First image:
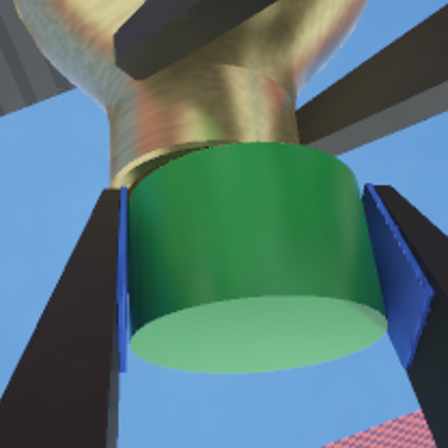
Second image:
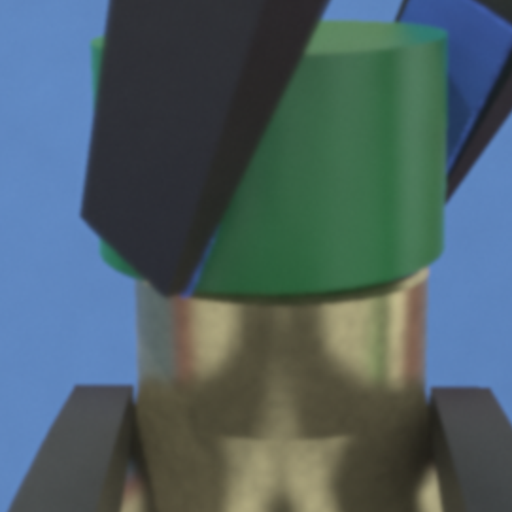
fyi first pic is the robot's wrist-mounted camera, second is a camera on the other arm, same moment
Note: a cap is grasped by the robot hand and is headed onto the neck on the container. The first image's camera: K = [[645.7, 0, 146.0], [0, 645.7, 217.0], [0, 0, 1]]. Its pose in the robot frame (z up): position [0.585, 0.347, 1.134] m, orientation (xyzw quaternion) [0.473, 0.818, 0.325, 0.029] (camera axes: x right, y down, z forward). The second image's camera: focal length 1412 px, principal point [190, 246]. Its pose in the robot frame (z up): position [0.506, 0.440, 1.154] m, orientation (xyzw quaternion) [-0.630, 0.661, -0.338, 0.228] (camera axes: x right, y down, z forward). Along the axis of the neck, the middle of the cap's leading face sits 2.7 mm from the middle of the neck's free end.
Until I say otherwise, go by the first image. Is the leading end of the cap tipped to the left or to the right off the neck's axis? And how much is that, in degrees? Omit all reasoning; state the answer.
1 degree left
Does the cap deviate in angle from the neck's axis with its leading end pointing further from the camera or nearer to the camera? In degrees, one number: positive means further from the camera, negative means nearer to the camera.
0
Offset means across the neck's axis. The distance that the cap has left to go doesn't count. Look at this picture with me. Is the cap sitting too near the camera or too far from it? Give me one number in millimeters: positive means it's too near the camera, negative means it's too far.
+2.2 mm
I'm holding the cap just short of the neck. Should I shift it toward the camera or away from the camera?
I should shift it away from the camera.
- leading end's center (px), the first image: [240, 205]
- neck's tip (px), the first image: [206, 199]
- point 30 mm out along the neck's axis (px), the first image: [218, 385]
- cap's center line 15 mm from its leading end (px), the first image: [250, 295]
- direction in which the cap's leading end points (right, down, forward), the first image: [-0.03, -0.88, 0.47]
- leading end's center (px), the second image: [270, 247]
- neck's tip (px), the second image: [280, 260]
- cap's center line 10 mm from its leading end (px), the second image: [269, 152]
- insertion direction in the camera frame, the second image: [0.01, 0.97, 0.23]
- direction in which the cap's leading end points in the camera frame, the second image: [0.03, 0.97, 0.24]
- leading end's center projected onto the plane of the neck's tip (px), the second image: [270, 273]
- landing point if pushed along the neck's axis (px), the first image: [239, 190]
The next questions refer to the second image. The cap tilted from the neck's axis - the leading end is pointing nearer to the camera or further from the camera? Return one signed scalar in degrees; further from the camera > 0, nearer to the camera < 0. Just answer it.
1
